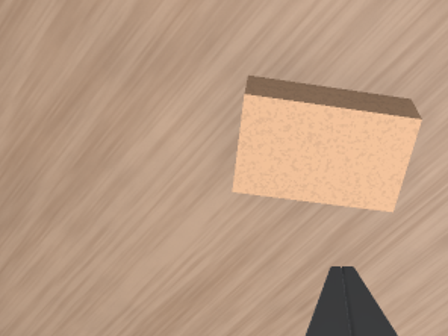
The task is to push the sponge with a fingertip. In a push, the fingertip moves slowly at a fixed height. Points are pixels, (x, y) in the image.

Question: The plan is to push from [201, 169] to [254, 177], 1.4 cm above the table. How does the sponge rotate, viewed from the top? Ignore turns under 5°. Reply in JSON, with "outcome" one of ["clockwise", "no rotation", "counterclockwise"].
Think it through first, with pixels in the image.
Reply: In the image, it goes mostly right.
The center of mass is at [322, 145].
The push's line passes below the center of mass.
Pushing right, below the center of mass, turns it counterclockwise.
Answer: {"outcome": "counterclockwise"}
